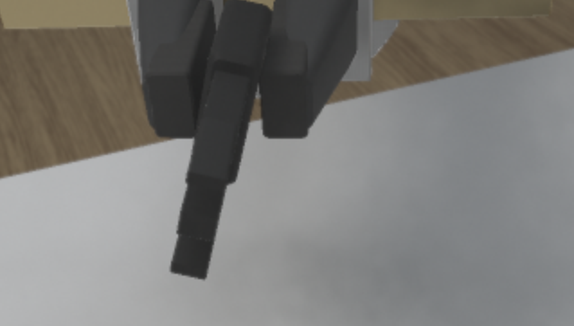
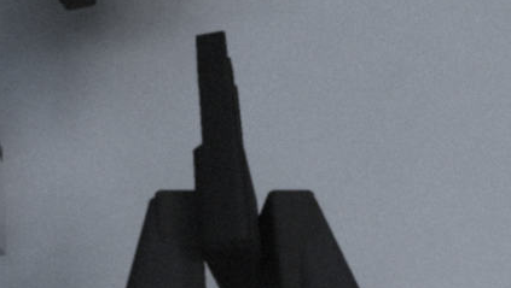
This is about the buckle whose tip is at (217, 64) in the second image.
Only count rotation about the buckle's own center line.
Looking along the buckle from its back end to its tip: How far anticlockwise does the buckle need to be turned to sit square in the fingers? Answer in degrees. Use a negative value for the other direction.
-15
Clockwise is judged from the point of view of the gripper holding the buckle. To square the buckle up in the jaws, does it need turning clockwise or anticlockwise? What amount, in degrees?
Clockwise, 15 degrees
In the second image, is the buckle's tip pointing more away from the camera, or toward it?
Away
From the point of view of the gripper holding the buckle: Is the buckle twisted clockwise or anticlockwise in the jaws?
Anticlockwise
